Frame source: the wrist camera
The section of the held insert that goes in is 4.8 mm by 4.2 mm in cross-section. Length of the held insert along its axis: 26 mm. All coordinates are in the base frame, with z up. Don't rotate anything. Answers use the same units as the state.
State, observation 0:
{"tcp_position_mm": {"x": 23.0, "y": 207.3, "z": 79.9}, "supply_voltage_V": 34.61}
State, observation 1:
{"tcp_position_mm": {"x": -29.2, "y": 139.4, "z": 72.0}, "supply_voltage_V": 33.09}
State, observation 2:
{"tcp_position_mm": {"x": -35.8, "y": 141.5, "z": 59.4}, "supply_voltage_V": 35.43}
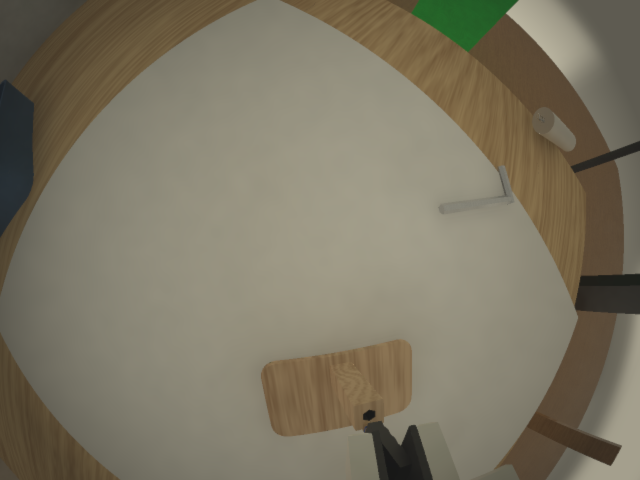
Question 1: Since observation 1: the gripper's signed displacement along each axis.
{"x": -6.6, "y": 2.1, "z": -12.6}
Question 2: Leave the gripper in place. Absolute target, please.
{"x": -35.8, "y": 141.5, "z": 59.4}
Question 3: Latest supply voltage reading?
35.43 V
